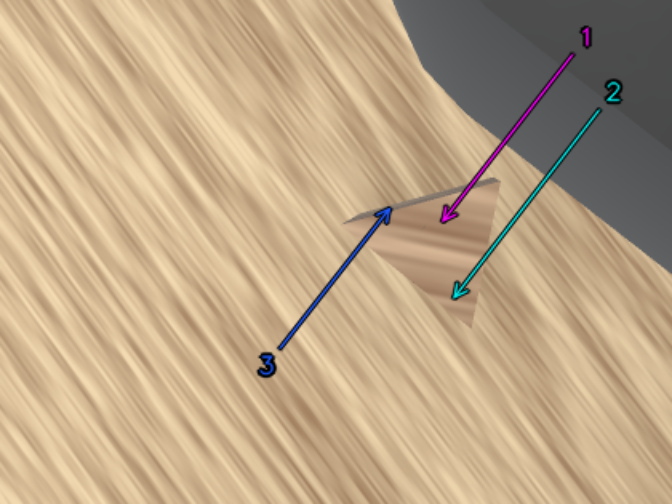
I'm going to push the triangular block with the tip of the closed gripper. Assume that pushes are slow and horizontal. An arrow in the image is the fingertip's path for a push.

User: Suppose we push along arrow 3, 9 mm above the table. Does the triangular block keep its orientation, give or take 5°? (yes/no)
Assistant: no
